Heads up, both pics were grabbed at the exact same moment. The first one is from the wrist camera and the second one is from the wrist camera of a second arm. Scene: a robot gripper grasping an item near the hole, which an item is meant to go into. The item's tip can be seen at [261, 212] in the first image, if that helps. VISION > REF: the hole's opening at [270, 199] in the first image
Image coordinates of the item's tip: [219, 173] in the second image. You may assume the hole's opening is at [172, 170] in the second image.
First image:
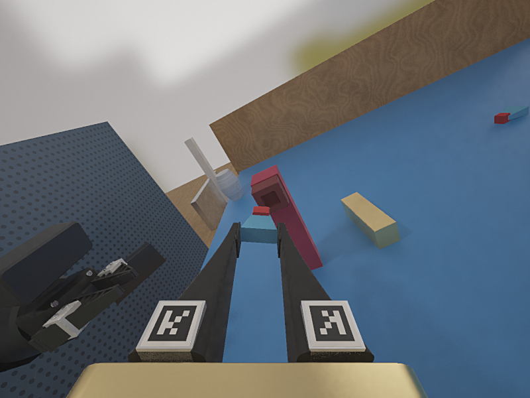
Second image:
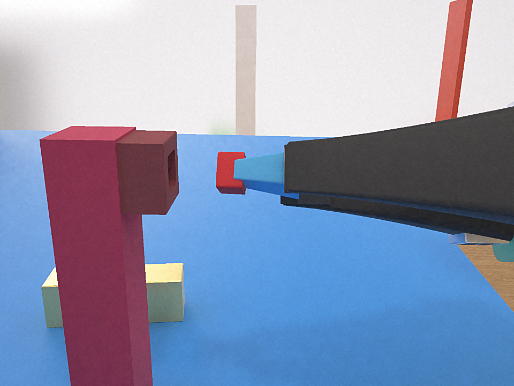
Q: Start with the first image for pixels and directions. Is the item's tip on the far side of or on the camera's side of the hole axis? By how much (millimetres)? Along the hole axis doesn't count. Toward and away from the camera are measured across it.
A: Far side, 2 mm
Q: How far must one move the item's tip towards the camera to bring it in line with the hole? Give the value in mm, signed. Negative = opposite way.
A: 2
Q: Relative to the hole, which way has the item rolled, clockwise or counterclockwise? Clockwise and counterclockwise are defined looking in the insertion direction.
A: Clockwise
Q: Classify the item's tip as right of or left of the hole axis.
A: Left
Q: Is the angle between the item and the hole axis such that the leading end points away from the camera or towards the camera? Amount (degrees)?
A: Towards, 2 deg
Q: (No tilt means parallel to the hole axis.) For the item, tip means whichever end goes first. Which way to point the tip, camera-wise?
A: Away from the camera.
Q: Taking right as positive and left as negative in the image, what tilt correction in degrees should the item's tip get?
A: -3°
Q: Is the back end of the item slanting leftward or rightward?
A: It slants leftward.
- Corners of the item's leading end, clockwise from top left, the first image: [254, 206], [269, 206], [268, 219], [254, 218]
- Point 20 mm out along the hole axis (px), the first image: [271, 211]
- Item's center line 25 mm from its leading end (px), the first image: [259, 232]
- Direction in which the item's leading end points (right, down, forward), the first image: [0.06, -0.49, 0.87]
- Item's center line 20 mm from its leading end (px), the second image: [275, 175]
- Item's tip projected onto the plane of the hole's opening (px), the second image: [167, 172]
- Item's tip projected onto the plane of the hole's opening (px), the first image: [261, 202]
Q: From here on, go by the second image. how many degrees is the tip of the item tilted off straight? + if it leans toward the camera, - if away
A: -4°
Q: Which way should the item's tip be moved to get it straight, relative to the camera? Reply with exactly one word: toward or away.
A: toward
